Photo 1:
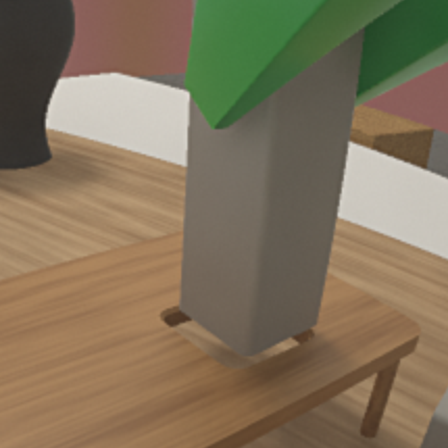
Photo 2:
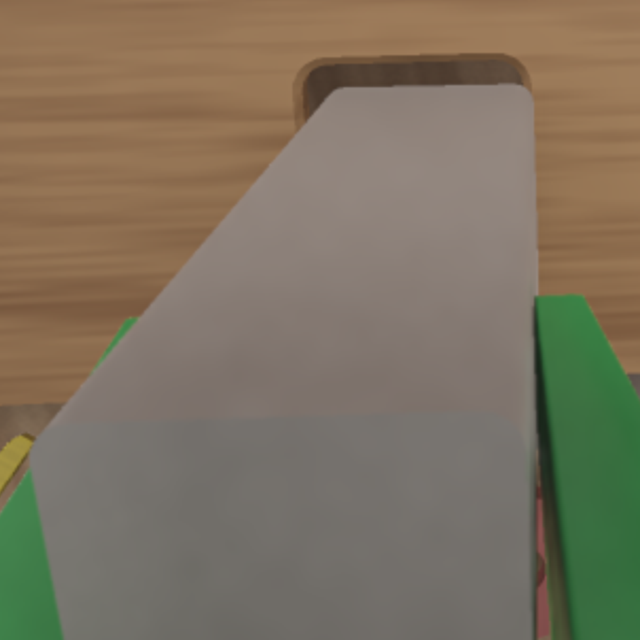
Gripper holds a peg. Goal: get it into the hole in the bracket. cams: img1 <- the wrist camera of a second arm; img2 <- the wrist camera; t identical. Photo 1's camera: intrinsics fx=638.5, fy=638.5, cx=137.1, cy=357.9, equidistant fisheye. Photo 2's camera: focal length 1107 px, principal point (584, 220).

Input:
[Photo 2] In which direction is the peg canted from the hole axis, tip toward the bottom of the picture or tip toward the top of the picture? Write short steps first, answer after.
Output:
Tip at (434, 185)
50 mm back along its center line: (377, 372)
If it were straight, that would be at (408, 352)
The difference has a component of 19.4 px toward the bottom of the picture
At about 12.0 px/mm, that's 19.4 / 12.0 = 1.6 mm
Its rear end leans asin(1.6 / 50) = 2° that way, so its tip points toward the top of the picture
So: up
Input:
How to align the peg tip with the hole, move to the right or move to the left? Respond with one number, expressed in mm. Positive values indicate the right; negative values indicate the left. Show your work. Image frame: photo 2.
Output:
Tip at (434, 185), hole at (418, 171)
Gap along the axis ≈ 2.5 mm
Pushed straight in, it lands at (435, 180)
Its miss has a component of 17.4 px to the right
Scale that way ≈ 8.26 px/mm
Offset = 17.4 / 8.26 = 2.1 mm
So: -2.1
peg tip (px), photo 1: (248, 314)
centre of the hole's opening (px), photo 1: (237, 323)
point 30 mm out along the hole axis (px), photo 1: (252, 203)
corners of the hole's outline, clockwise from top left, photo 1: (158, 314), (239, 286), (315, 333), (233, 369)
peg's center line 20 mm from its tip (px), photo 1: (257, 237)
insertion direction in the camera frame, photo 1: [-0.03, 0.82, 0.57]
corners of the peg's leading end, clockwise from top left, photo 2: (324, 88), (533, 83), (538, 277), (341, 282)
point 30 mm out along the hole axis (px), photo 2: (400, 248)
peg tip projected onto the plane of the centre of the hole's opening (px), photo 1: (247, 323)
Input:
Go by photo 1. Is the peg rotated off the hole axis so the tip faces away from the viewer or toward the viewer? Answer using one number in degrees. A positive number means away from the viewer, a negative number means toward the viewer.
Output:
3
